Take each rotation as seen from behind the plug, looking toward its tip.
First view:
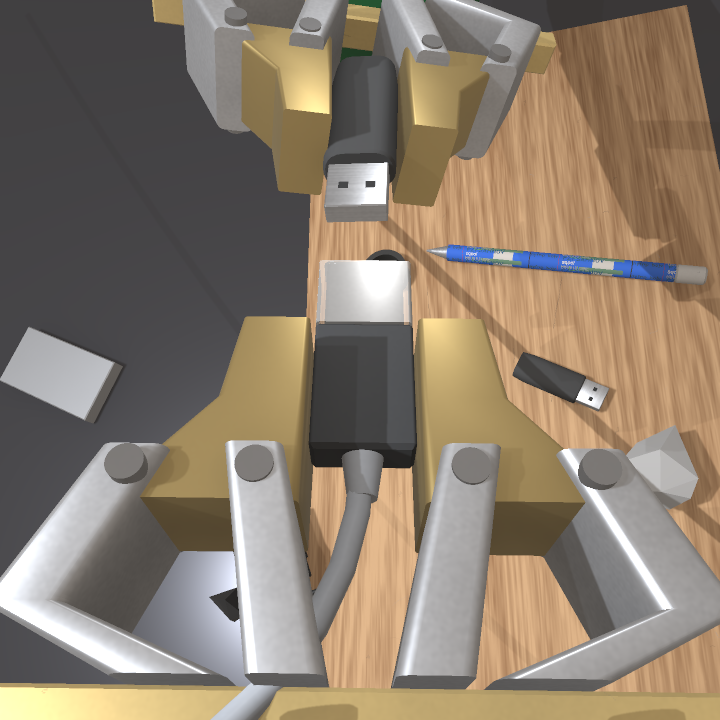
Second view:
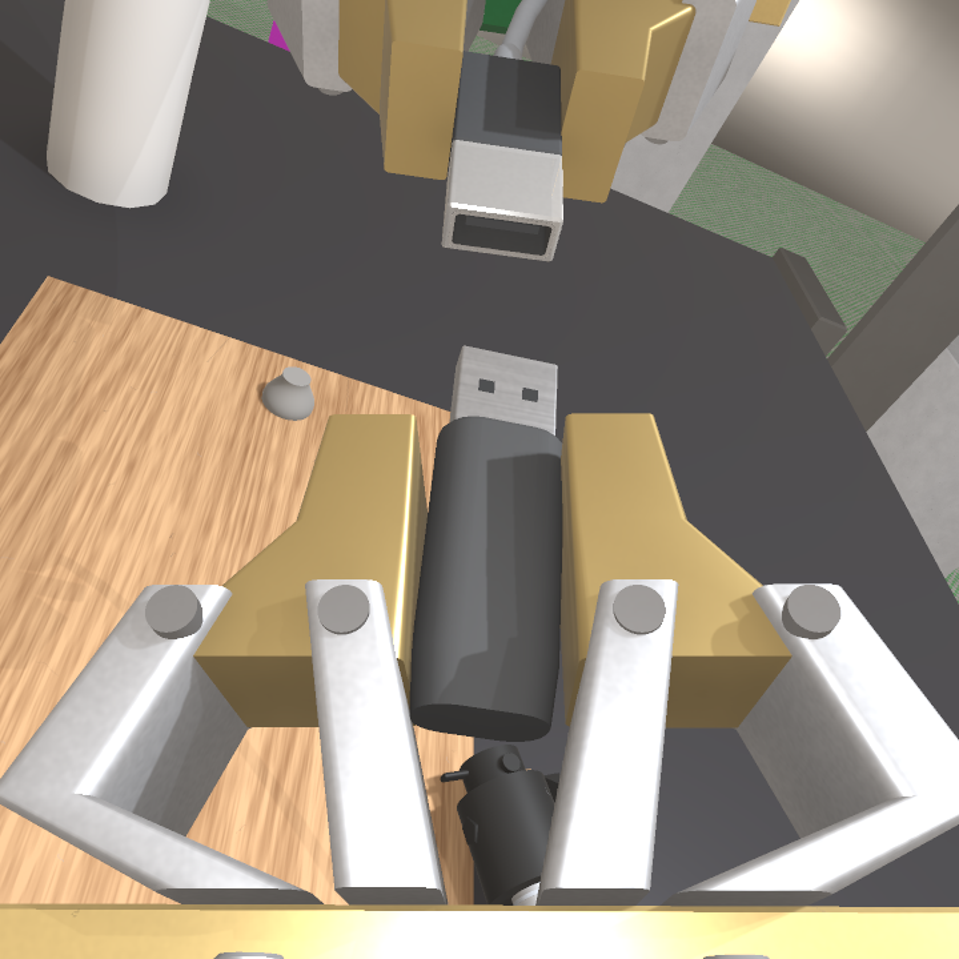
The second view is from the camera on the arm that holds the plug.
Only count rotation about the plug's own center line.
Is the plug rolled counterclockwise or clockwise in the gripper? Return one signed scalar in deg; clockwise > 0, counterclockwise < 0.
13
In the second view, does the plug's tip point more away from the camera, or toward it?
Away
